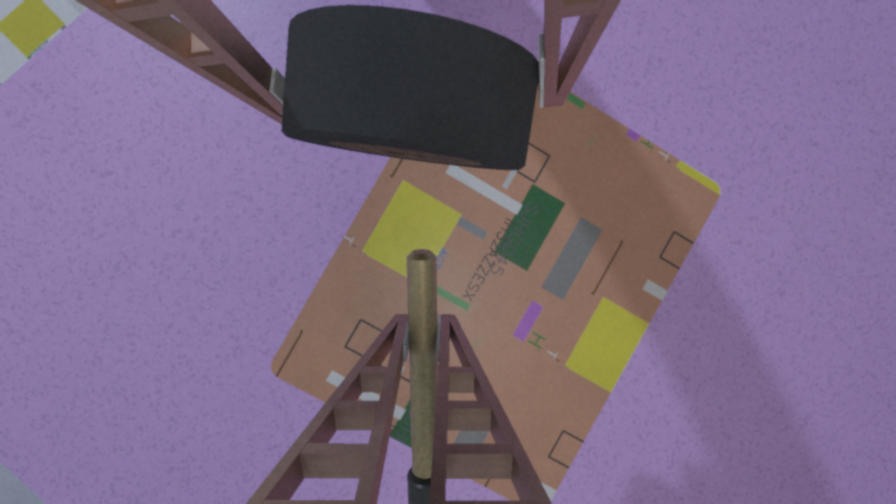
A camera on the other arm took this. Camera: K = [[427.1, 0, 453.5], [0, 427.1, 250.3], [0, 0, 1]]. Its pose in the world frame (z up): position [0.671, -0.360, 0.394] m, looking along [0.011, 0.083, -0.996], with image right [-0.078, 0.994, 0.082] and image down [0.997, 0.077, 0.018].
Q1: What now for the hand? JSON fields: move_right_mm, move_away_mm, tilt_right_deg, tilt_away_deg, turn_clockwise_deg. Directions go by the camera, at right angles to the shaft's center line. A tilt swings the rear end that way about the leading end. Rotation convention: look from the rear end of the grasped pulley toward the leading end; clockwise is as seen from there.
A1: {"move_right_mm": 2.9, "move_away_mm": 12.7, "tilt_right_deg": -8, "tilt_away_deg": -4, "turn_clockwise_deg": 0}
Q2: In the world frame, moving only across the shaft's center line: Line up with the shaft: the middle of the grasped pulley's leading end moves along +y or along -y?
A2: +y
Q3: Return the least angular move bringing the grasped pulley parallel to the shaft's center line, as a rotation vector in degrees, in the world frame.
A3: [1, 4, 8]
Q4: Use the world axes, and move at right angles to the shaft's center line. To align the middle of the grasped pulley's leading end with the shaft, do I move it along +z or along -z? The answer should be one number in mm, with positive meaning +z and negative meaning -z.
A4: -12.4
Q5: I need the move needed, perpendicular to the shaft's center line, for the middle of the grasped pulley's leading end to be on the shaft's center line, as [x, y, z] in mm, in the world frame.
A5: [-2.9, 2.6, -12.4]
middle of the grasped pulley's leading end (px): (407, 154)
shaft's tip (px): (421, 251)
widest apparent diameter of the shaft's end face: 19 px
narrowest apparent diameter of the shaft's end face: 4 px
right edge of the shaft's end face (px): (430, 250)
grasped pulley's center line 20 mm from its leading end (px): (417, 61)
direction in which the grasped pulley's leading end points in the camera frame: [-0.13, 0.98, 0.15]
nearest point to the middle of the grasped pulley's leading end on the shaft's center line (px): (419, 154)
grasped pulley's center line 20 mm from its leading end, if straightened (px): (404, 59)
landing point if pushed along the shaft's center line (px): (410, 263)
